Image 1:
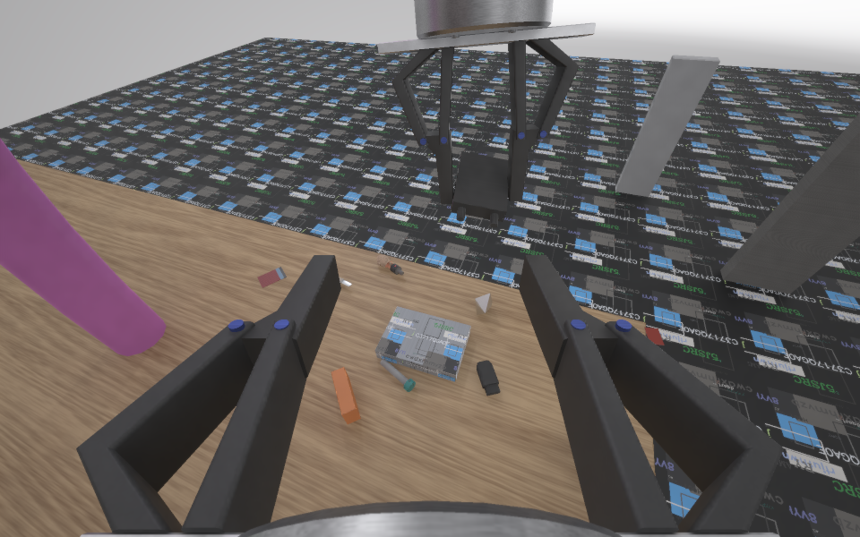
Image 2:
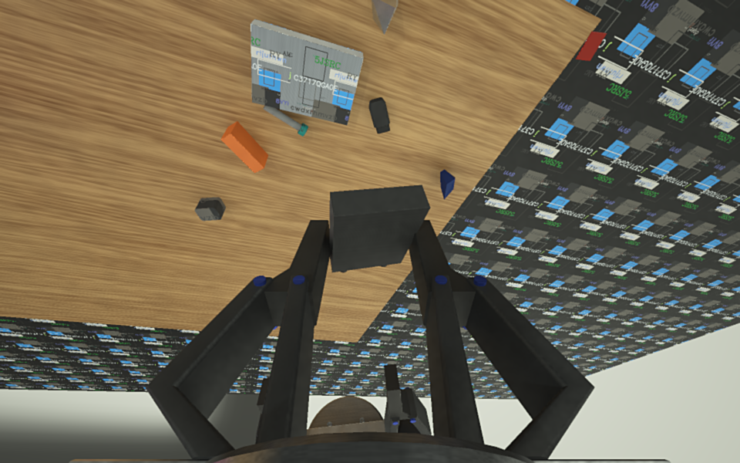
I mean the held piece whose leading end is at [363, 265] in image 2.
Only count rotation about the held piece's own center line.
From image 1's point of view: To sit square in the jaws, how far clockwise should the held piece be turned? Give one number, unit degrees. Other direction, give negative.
-11
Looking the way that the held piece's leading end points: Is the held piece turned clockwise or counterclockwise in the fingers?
Counterclockwise
